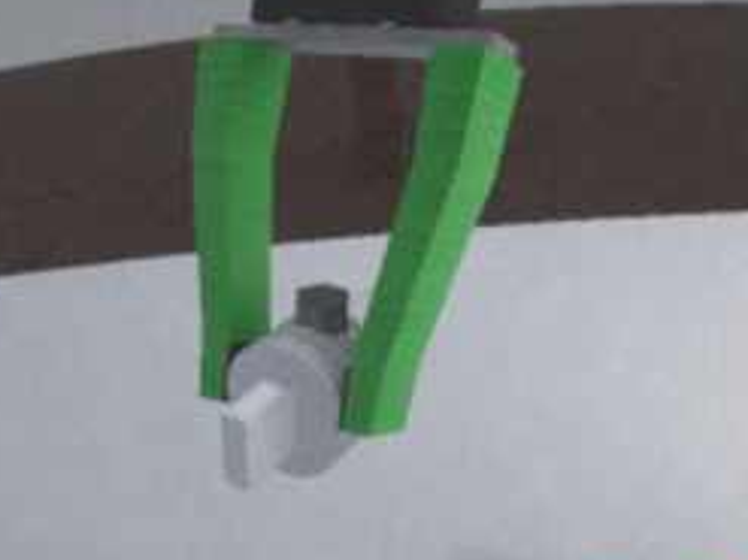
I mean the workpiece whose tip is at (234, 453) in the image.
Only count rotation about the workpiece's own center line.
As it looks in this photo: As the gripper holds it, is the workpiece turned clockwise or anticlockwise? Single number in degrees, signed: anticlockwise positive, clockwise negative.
-7
